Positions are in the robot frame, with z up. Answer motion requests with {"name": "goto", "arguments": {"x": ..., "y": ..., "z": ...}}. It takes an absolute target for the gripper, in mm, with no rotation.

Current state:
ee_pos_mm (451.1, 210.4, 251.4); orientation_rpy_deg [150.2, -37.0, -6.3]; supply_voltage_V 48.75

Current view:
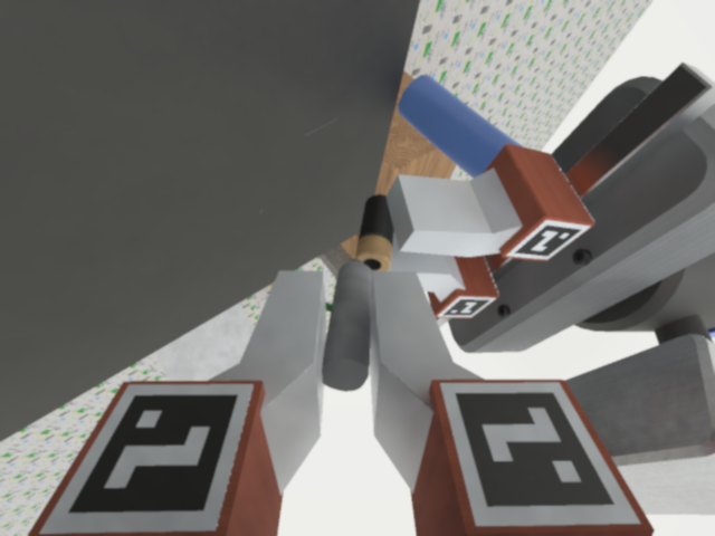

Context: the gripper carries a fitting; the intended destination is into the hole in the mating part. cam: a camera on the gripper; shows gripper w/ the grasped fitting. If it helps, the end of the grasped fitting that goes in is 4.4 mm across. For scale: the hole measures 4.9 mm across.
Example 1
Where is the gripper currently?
(451.1, 210.4, 251.4)
